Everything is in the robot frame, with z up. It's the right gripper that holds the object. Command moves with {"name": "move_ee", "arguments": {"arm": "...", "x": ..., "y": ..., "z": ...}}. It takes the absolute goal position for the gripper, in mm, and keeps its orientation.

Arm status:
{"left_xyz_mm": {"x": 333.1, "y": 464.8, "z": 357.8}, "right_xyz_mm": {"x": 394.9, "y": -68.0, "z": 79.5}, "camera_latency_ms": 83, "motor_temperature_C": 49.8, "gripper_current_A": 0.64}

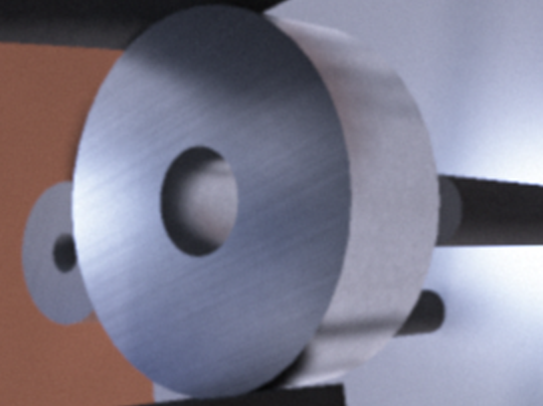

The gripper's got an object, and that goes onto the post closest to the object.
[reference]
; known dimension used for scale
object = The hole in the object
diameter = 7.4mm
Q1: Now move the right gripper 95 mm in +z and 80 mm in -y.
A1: {"name": "move_ee", "arguments": {"arm": "right", "x": 394.9, "y": -148.0, "z": 174.5}}

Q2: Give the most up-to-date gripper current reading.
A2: 0.64 A

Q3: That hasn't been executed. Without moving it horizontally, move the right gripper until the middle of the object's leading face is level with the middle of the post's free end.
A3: {"name": "move_ee", "arguments": {"arm": "right", "x": 394.9, "y": -68.0, "z": 60.8}}
